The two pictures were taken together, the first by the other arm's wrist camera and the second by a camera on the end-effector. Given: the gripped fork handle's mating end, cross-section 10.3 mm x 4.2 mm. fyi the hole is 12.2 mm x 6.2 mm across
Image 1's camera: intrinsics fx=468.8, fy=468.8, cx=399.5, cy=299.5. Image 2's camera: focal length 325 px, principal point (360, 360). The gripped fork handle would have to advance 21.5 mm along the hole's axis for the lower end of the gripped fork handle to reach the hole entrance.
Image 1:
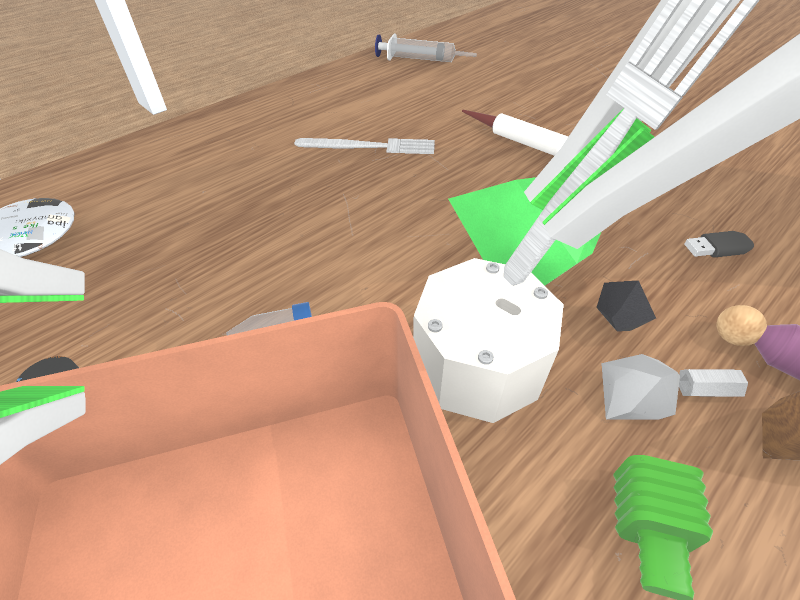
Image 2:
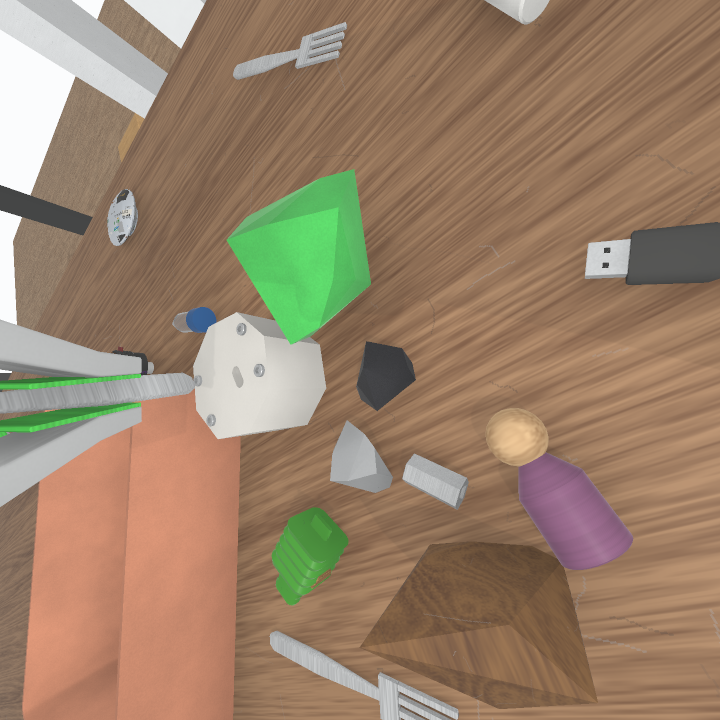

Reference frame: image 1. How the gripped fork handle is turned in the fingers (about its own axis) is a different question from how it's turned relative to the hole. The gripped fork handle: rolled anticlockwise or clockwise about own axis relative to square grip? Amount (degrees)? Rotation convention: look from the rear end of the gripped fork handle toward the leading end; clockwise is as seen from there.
Anticlockwise, 26°
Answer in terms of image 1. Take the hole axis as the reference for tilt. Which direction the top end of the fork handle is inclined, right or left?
It is inclined to the right.
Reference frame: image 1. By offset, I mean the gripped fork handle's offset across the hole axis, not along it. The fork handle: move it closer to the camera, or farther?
Farther
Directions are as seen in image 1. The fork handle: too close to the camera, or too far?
Too close
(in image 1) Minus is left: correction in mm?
2.2 mm
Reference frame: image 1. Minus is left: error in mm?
-2.2 mm
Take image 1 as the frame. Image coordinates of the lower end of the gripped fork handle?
(509, 280)
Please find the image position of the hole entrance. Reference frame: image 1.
(508, 306)
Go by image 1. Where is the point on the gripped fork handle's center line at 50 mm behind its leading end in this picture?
(580, 182)
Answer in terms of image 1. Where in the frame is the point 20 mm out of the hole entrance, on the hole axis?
(516, 275)
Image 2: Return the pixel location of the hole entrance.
(237, 376)
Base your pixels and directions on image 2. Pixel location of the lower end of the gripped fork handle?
(191, 382)
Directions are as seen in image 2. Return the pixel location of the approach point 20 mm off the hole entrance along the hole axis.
(200, 375)
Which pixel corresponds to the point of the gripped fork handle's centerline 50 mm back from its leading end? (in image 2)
(70, 395)
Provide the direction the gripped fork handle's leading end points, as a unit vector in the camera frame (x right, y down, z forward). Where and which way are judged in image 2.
[0.27, -0.02, 0.96]
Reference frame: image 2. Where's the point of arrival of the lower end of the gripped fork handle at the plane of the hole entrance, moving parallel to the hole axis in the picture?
(231, 382)
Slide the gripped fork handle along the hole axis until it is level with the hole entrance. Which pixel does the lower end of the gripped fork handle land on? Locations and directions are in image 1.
(501, 313)
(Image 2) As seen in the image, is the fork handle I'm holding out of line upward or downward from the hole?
downward
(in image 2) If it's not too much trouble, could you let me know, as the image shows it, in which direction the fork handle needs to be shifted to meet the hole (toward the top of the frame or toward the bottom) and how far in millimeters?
Toward the top of the frame, 3.1 mm
